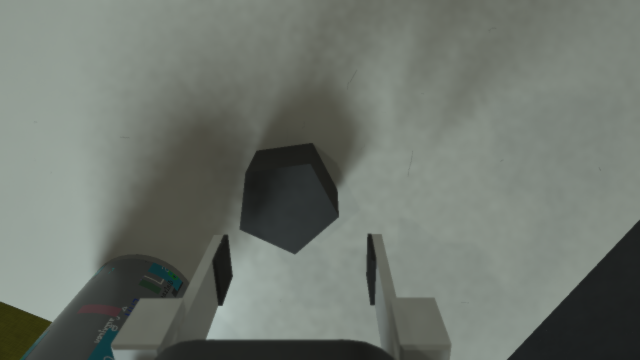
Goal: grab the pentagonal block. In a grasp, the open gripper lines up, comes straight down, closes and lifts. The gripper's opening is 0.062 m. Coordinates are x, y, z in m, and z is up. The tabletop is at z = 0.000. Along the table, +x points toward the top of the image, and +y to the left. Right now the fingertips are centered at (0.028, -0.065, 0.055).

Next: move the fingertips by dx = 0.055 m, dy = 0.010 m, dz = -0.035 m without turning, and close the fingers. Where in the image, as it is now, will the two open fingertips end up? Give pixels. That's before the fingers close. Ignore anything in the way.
(216, 119) and (344, 118)

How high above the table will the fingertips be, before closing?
0.020 m

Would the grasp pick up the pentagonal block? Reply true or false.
false

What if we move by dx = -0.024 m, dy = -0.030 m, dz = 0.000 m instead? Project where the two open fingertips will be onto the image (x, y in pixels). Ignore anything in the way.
(296, 299) and (426, 298)
